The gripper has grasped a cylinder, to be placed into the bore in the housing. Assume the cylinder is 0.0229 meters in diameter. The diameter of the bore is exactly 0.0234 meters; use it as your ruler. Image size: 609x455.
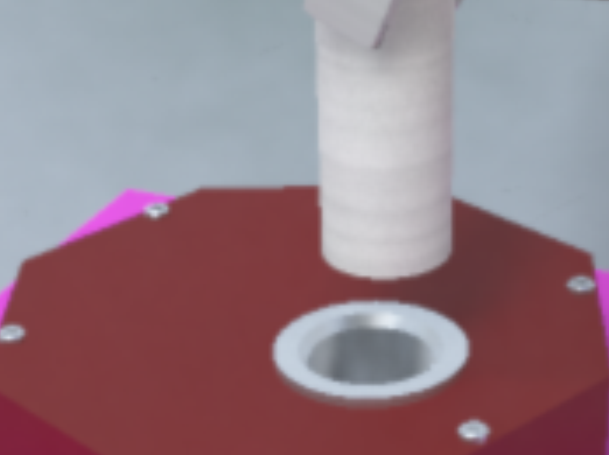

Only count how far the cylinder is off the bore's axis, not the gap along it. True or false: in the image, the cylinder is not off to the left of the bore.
True
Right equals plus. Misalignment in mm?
3.2 mm
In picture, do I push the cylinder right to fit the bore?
No
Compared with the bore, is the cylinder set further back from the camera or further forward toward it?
Further forward
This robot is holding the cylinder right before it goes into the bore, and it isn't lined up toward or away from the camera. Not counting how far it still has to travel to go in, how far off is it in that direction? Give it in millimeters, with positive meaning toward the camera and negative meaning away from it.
+4.5 mm
